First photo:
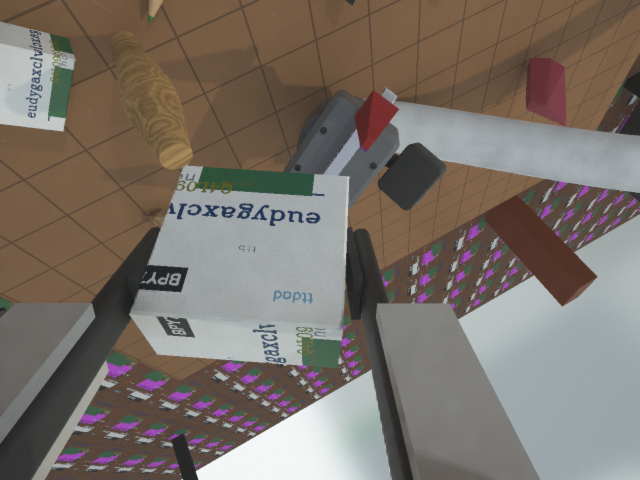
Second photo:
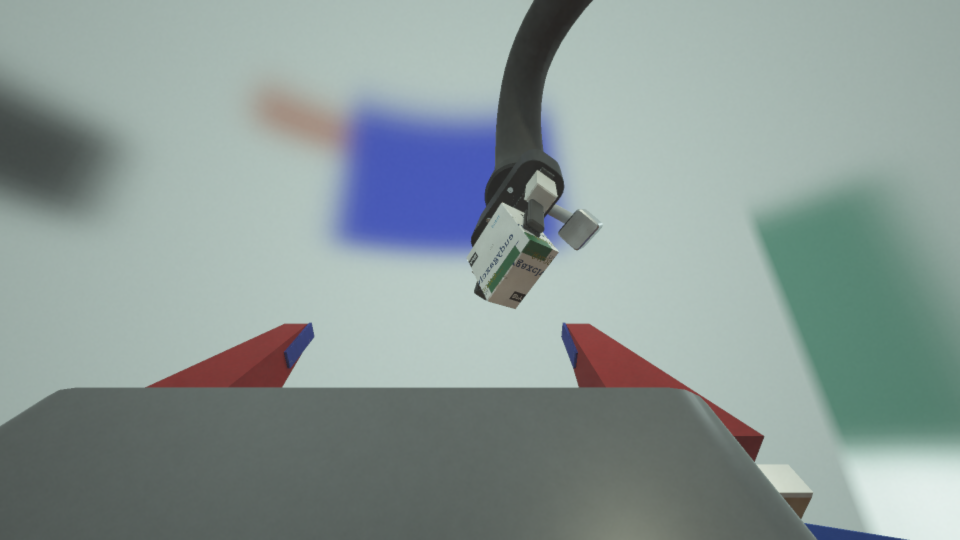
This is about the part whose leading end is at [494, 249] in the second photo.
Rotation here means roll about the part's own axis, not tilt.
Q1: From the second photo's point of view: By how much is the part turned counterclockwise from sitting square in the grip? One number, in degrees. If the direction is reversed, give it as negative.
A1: 5
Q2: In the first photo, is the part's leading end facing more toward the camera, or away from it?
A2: away
